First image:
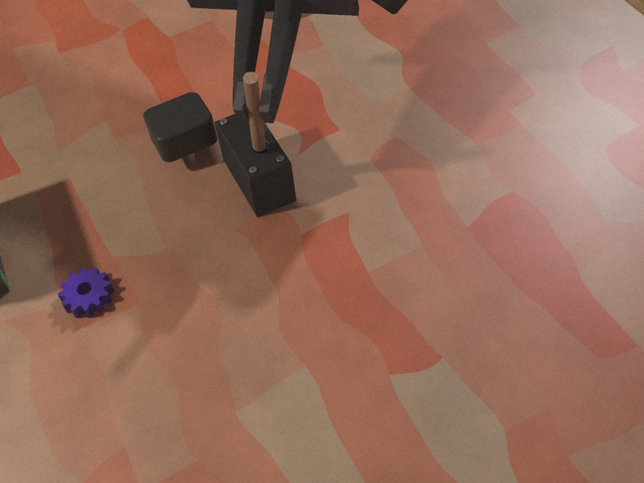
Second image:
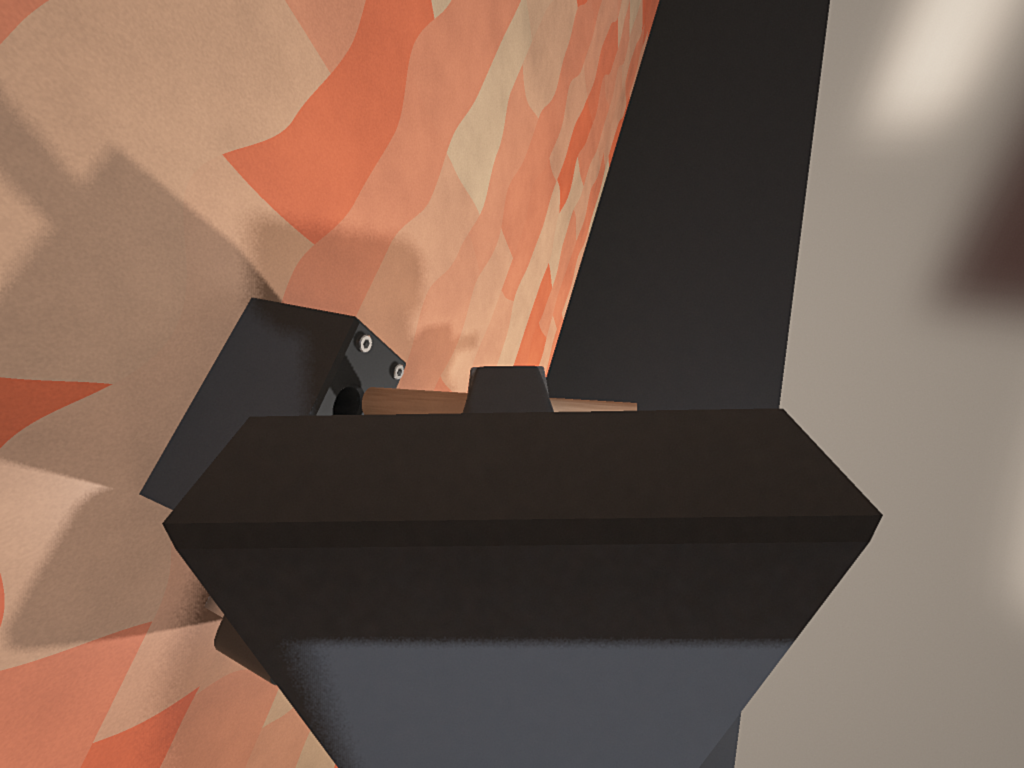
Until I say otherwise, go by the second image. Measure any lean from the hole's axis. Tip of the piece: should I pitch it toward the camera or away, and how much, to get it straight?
Away, 3°
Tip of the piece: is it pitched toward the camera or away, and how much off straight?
Toward, 3°
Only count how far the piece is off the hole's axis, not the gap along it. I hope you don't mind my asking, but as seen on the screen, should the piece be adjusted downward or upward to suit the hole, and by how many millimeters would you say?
Downward, 3 mm
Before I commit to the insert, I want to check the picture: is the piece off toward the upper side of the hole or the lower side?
It's off toward the upper side in the picture.
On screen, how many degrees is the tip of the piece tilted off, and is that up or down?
9°, down
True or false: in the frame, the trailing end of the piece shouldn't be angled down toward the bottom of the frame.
False
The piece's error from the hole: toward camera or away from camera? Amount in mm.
Away from camera, 3 mm.
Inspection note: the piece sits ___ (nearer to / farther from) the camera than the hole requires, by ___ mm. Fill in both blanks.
Farther from, 3 mm
